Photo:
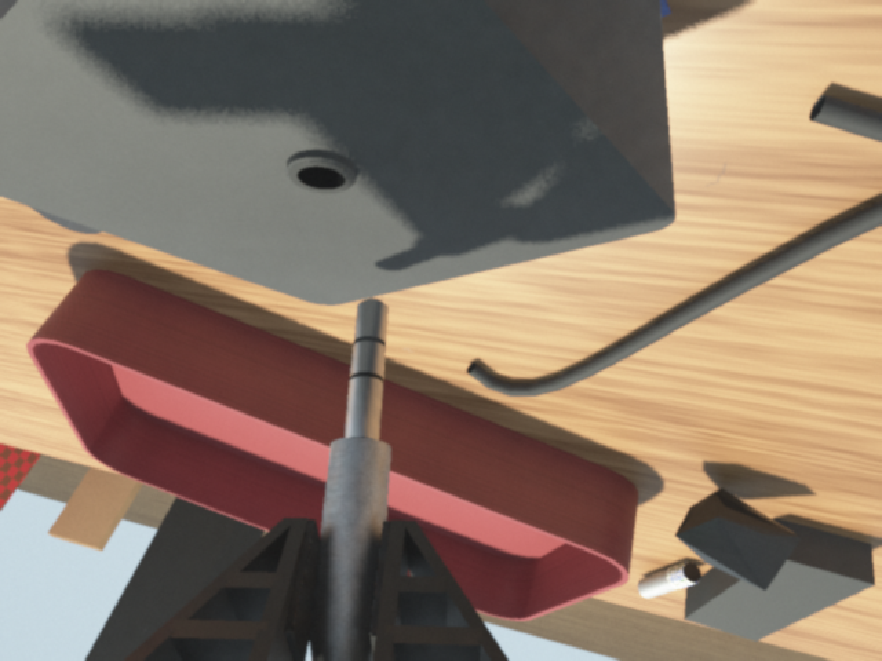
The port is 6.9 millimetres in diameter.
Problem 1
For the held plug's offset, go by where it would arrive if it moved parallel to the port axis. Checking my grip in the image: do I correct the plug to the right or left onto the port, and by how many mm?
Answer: Left, 10 mm
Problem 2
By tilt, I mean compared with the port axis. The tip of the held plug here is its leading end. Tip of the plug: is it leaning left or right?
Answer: Right.
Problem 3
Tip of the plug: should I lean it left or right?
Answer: Left.
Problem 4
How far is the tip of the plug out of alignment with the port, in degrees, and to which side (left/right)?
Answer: 2 degrees, right
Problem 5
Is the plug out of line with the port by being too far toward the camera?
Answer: No
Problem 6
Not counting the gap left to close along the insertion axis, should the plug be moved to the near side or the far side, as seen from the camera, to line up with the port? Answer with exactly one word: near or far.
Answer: near
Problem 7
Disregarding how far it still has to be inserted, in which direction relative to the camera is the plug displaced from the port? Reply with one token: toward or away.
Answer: away
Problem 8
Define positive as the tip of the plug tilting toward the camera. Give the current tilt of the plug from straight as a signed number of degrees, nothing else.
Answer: -13
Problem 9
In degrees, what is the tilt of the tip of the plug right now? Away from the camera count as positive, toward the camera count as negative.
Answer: +13°
